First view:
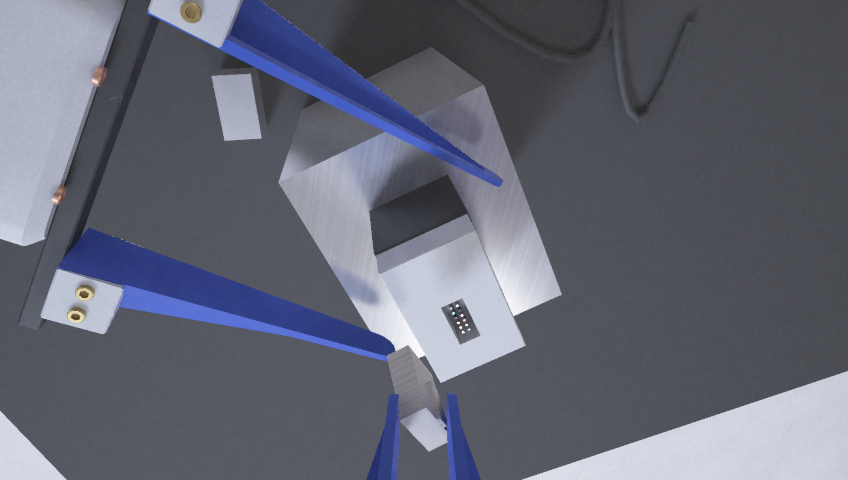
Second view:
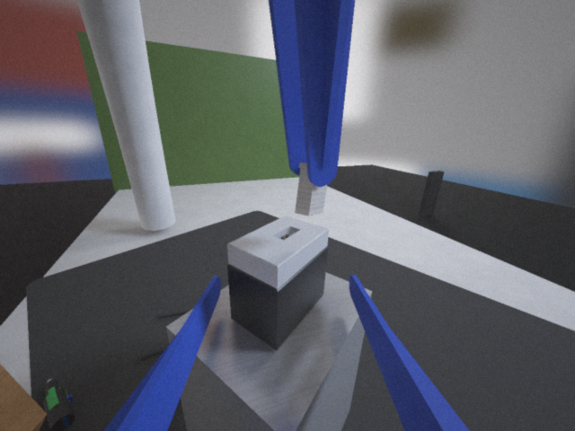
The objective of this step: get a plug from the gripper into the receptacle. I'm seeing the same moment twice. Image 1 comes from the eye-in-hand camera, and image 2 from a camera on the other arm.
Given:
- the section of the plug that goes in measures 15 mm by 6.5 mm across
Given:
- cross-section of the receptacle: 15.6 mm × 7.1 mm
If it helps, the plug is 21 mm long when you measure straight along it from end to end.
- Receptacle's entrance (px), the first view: [461, 322]
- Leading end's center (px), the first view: [409, 364]
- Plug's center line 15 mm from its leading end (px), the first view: [422, 410]
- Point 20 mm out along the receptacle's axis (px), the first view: [475, 364]
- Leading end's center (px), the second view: [309, 212]
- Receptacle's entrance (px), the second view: [287, 232]
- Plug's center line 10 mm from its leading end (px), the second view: [312, 190]
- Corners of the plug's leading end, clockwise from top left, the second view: [294, 213], [310, 209], [323, 212], [308, 216]
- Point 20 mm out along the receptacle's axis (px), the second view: [288, 196]
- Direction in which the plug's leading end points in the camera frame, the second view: [-0.12, 0.98, 0.18]
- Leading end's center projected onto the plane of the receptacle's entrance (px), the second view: [307, 247]
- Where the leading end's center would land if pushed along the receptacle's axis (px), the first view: [403, 327]
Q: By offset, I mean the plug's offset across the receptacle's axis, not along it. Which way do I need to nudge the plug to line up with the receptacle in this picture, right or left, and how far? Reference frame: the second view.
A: Left, 10 mm
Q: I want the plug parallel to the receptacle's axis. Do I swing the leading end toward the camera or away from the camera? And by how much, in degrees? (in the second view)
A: 10° away
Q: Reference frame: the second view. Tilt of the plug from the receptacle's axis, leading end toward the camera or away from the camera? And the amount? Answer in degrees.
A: 10° toward
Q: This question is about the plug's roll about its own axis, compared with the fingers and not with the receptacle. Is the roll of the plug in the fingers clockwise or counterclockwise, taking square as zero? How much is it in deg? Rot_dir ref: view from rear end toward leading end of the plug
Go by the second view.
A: 25° counterclockwise
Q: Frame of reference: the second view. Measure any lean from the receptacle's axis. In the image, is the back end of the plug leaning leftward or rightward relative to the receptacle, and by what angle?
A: Rightward, 5°
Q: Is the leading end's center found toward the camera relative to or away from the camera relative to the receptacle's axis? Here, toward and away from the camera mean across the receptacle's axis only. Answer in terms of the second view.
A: Toward
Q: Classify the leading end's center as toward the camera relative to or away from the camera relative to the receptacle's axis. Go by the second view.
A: Toward
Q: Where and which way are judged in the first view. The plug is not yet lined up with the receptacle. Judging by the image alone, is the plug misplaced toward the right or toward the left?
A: Toward the left
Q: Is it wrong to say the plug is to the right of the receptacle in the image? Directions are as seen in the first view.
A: Yes
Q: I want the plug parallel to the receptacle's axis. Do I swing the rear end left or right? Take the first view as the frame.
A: Left
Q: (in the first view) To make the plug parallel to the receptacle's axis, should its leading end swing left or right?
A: Right
